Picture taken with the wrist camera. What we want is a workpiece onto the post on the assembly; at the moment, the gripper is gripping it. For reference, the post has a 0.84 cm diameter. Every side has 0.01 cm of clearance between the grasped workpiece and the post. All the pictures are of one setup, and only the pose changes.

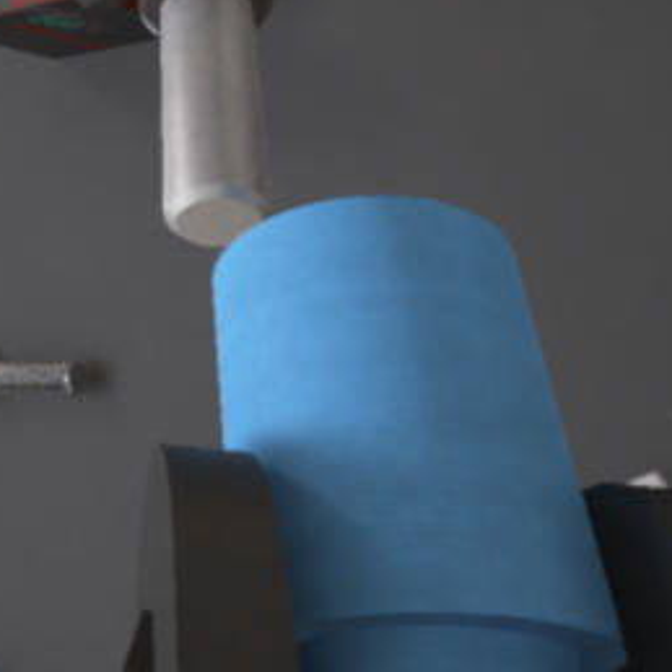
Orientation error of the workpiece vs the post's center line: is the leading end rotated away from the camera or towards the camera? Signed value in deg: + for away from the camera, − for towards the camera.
-0.9

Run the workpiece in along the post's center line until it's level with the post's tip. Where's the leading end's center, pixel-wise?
x=340, y=157

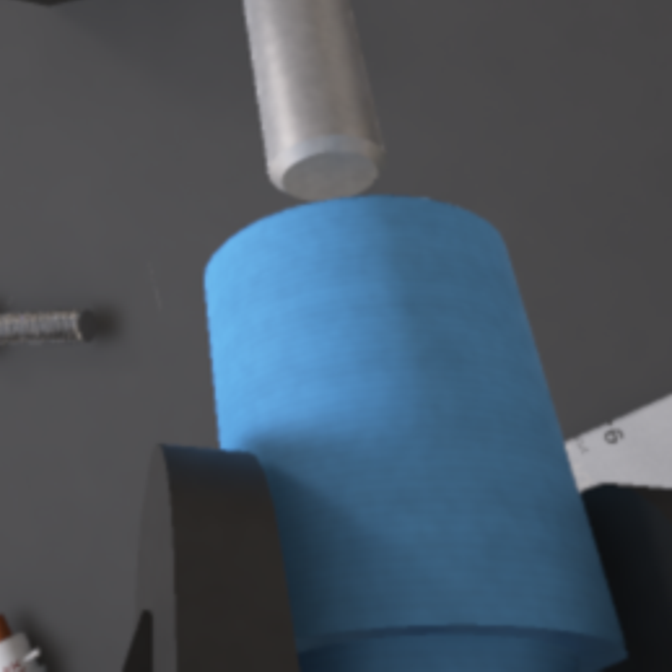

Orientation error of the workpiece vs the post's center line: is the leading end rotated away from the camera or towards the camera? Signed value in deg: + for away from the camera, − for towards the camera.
0.0

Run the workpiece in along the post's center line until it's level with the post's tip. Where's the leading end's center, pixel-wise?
x=328, y=151
